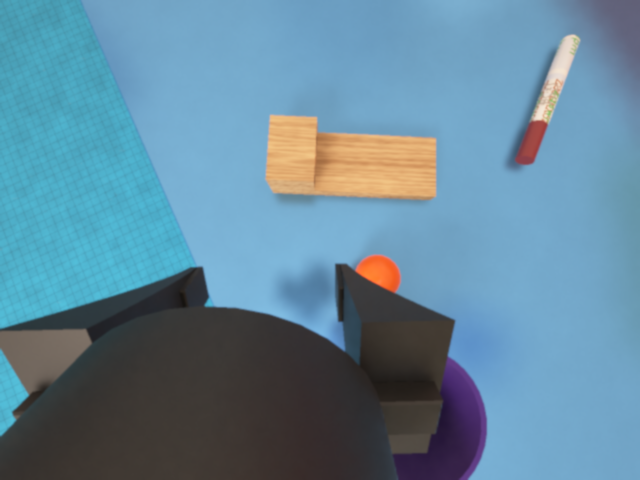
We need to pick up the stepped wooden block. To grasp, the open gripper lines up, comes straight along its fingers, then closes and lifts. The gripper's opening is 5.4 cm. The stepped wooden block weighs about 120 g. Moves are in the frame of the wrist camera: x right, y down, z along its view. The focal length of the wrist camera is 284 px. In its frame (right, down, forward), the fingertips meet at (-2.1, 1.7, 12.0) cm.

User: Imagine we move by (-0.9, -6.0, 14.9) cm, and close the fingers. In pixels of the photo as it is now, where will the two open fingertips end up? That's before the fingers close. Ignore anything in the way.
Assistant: (259, 194) and (316, 193)

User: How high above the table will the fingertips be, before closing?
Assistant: 1.4 cm

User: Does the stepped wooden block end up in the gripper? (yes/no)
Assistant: no
